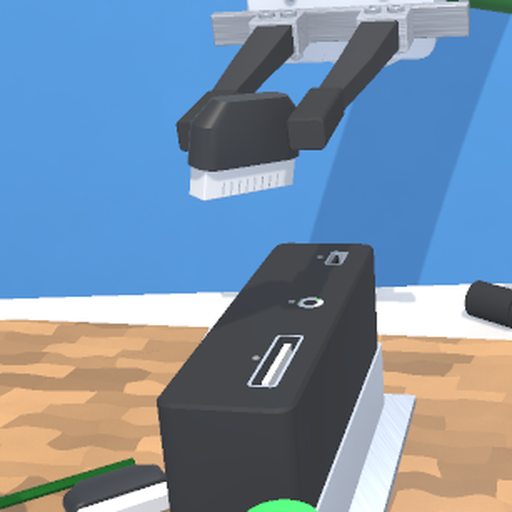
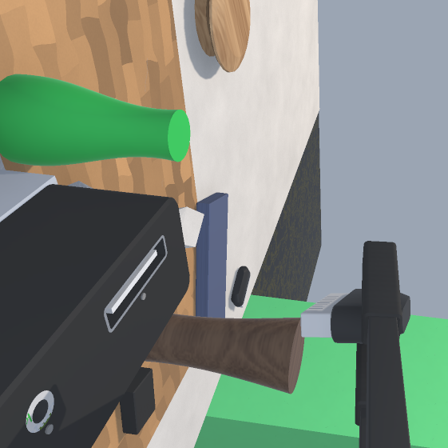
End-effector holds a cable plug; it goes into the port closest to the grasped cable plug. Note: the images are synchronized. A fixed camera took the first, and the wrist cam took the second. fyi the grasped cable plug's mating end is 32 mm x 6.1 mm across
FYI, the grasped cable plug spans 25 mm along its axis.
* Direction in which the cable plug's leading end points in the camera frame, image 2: [-0.98, 0.02, 0.18]
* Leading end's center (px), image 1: (242, 189)
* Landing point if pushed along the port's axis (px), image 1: (257, 361)
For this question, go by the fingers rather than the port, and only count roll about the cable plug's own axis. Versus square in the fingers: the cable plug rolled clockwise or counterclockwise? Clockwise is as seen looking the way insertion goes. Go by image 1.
Clockwise
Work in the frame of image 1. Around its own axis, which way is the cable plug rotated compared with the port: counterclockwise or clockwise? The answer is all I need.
Clockwise
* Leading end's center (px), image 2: (317, 312)
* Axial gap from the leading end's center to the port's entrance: 50 mm
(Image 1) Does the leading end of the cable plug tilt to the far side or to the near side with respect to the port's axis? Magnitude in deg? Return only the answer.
Far side, 2°
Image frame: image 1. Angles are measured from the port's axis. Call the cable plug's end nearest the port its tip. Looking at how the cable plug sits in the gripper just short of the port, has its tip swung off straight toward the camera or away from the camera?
Its tip has swung 2° away from the camera.
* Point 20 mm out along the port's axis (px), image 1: (271, 293)
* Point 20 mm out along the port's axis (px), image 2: (208, 288)
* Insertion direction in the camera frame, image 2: [-0.99, -0.11, 0.07]
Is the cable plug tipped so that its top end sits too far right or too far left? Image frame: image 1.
right
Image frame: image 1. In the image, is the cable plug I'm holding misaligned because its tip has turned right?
No
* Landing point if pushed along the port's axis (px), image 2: (144, 291)
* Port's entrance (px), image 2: (138, 279)
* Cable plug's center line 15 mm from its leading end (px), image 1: (247, 134)
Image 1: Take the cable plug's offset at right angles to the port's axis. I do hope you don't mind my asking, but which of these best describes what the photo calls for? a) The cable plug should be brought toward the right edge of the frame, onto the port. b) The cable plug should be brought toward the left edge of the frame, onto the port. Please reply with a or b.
a
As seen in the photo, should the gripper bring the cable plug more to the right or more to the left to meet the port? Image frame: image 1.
It should bring it more to the right.
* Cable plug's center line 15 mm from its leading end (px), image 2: (370, 313)
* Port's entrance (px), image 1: (276, 359)
